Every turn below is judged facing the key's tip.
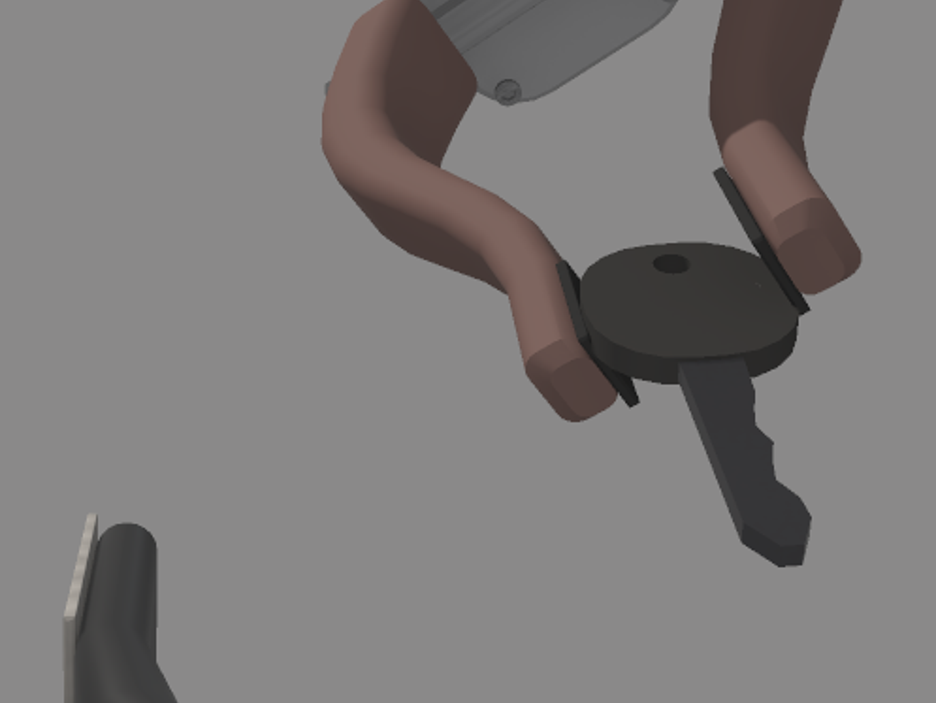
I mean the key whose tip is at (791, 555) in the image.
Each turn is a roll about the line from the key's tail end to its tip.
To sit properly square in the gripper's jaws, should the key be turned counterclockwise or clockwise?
counterclockwise
